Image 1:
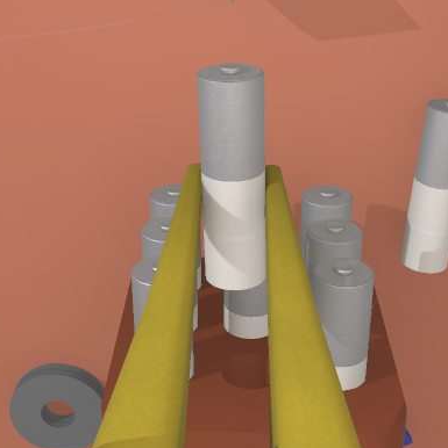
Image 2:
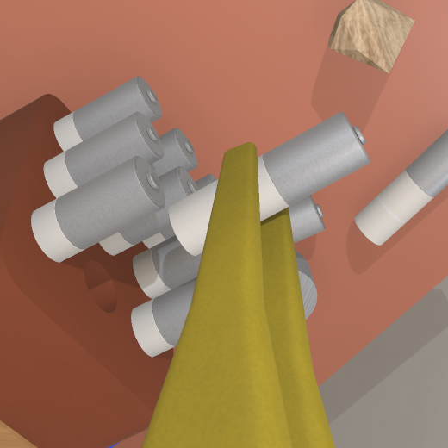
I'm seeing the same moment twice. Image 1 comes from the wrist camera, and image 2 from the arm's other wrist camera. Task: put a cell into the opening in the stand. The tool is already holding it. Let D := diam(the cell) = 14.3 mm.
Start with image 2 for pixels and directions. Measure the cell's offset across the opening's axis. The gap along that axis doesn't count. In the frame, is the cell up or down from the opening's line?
It's up from the line in the frame.
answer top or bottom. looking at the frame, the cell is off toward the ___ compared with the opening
top
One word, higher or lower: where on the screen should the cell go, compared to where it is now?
lower
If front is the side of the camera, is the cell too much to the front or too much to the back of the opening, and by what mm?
Too much to the front, 2 mm.
